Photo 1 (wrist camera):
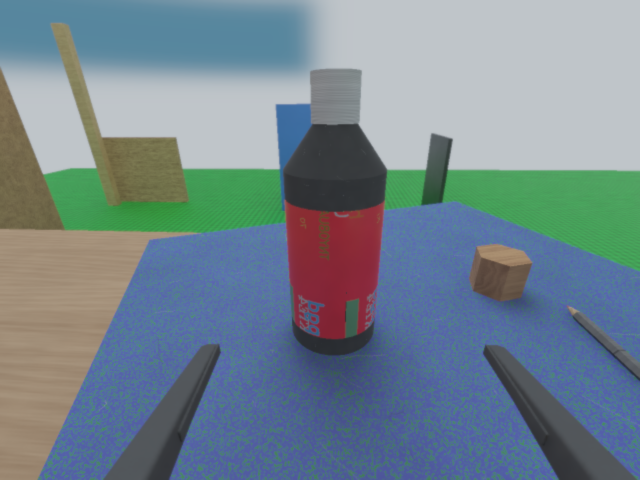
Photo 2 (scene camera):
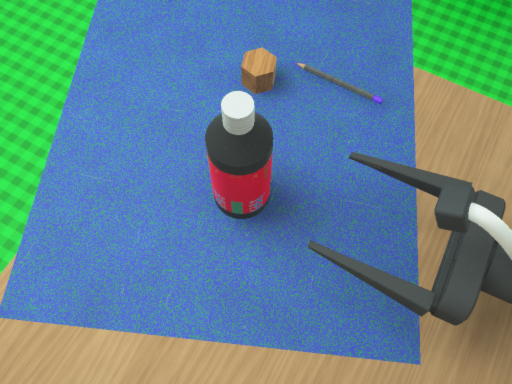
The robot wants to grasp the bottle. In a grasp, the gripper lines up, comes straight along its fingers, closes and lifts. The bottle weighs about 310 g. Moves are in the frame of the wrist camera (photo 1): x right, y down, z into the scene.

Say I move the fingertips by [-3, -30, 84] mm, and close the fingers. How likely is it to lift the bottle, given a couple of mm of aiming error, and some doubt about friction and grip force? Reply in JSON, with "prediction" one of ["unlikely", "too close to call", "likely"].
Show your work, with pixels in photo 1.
Open fingertips: [258, 257] and [409, 256]
Their height above the table: 64 mm
Way in: clear.
The fingers overlap it by 24 mm from their tips.
Width at the pads: 61 mm
Once gripped, the pads press on it about 15° from head-on.
Weight: about 310 g
Center of mass: [333, 242]
The pads can hold that.
Answer: {"prediction": "likely"}

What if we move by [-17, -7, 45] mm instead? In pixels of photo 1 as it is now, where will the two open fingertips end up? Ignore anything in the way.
[216, 303] and [404, 304]

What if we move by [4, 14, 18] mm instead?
[241, 364] and [469, 365]
